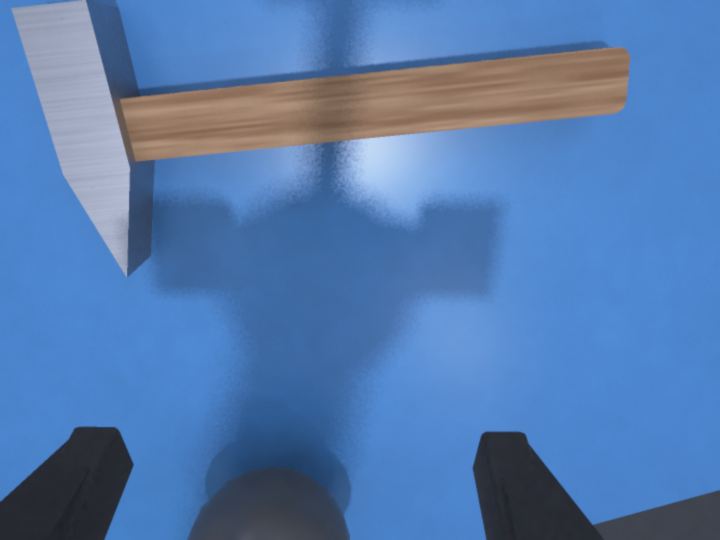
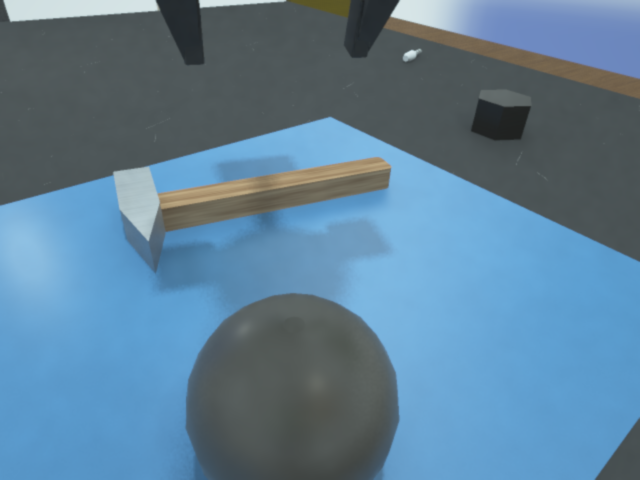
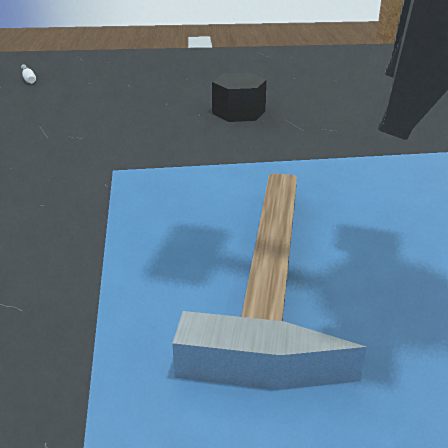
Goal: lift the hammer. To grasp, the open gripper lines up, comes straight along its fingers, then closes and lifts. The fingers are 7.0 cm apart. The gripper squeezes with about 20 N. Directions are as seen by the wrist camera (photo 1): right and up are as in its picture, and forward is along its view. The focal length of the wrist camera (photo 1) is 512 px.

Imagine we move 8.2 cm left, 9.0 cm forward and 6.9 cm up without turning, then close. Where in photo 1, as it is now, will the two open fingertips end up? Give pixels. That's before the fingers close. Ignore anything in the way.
[17, 180] and [204, 183]

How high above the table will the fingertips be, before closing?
0.8 cm

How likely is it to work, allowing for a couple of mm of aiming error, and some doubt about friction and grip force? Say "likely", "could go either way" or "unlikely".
likely
